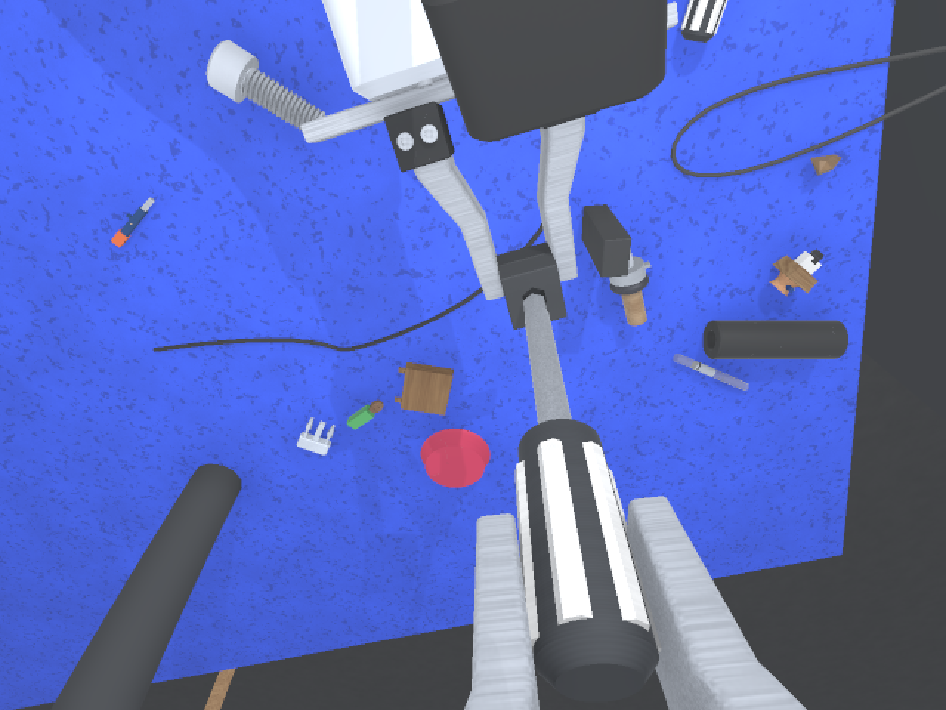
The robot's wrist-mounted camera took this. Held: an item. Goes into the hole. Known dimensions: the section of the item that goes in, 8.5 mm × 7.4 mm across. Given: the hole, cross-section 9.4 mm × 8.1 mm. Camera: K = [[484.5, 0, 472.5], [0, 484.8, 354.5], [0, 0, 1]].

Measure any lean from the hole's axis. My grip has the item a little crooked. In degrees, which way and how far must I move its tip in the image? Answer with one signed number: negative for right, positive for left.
2.9°

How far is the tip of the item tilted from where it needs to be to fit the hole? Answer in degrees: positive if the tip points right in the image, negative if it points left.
+2.9°

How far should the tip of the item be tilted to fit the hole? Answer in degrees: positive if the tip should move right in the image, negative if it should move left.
-2.9°
